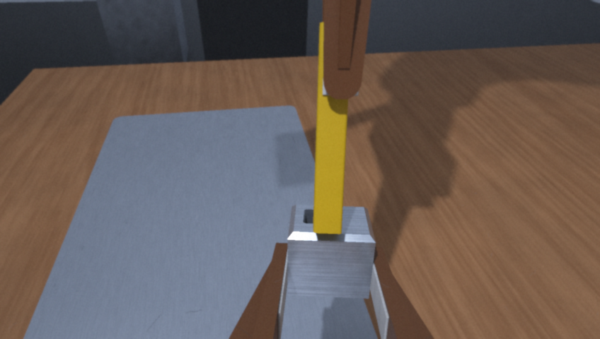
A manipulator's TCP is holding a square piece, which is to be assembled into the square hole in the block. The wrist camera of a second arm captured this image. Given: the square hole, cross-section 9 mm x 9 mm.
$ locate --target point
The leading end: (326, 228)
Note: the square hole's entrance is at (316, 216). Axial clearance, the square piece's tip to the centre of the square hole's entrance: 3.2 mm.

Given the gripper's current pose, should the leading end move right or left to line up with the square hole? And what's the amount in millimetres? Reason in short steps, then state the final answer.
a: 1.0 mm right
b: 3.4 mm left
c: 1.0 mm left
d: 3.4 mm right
Leading end at (326, 228), square hole at (316, 216)
Gap along the axis ≈ 3.2 mm
Pushed straight in, it lands at (326, 237)
Its miss has a component of 10.6 px right
Scale that way ≈ 3.08 px/mm
Offset = 10.6 / 3.08 = 3.4 mm
So: b

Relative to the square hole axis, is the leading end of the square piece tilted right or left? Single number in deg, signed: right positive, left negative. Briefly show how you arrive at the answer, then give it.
Leading end at (326, 228)
30 mm back along its center line: (330, 130)
If it were straight, that would be at (332, 136)
The difference has a component of 1.1 px left
At about 3.56 px/mm, that's 1.1 / 3.56 = 0.3 mm
Its back end leans asin(0.3 / 30) = 1° that way, so its leading end points right
So: 1

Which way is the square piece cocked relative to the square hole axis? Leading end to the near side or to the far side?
Near side

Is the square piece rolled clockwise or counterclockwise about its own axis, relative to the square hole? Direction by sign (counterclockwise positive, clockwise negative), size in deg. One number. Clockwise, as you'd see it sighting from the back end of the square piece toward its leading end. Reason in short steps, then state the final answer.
Across its leading end, its midline runs from (313, 227) to (340, 228)
Matched to the square hole, that would run from (313, 227) to (340, 228)
So it's rolled about 0°
So: 0

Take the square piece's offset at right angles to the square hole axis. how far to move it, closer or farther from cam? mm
farther, 11.7 mm

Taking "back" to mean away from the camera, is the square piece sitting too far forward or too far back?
too far forward
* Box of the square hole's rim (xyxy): [303, 209, 330, 224]
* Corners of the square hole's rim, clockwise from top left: (304, 209), (329, 210), (330, 224), (303, 223)
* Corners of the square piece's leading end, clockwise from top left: (313, 223), (339, 224), (341, 234), (313, 233)
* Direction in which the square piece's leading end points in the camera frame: [-0.02, 0.98, 0.20]
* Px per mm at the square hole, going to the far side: 1.6
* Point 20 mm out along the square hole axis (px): (319, 162)
